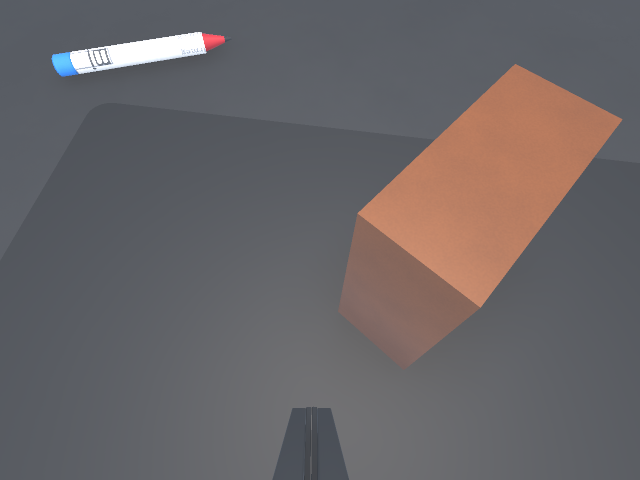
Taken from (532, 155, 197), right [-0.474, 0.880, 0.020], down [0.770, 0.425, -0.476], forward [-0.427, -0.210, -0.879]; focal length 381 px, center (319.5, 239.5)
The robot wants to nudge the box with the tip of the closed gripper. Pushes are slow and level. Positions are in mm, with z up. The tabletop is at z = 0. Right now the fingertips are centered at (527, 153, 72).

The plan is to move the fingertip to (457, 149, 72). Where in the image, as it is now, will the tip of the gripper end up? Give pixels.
(393, 238)

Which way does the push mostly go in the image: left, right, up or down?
up

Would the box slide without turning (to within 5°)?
No.

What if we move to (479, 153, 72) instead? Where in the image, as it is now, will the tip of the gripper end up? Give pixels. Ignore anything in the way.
(377, 289)

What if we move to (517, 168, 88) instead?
(379, 414)

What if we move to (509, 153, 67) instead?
(337, 371)

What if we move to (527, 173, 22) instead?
(355, 457)
